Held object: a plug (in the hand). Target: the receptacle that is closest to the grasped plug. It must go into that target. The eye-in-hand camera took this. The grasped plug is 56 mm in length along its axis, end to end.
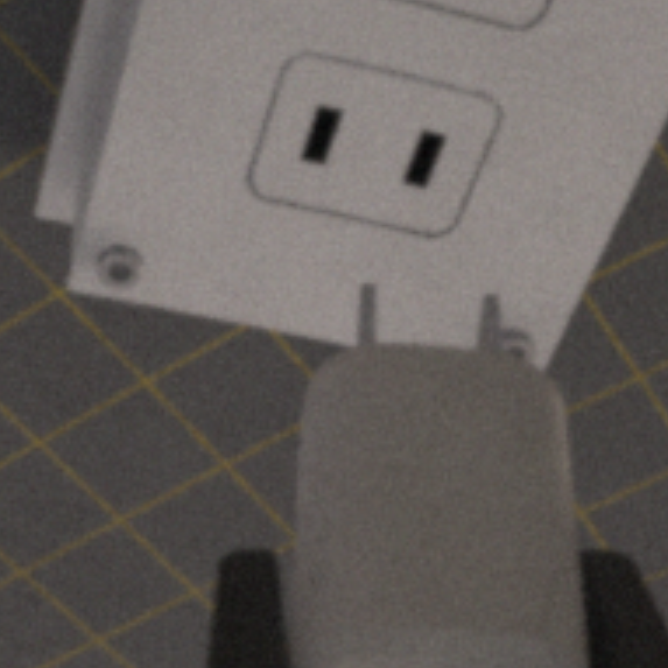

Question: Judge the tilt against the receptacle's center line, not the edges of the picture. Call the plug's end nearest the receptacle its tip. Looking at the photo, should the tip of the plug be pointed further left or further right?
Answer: It should be pointed further left.
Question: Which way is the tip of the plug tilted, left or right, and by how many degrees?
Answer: Right, 5 degrees
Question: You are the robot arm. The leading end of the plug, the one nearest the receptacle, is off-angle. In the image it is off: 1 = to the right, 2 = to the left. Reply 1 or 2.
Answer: 1
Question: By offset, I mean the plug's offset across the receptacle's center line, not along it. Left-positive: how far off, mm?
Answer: -3.0 mm
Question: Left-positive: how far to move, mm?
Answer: 3.0 mm
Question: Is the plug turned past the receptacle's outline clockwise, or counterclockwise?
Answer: counterclockwise
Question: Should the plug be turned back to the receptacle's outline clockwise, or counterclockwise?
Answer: clockwise
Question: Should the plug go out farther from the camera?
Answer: No
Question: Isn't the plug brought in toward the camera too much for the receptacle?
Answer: No
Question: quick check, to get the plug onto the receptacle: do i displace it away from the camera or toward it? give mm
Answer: toward the camera, 1.1 mm
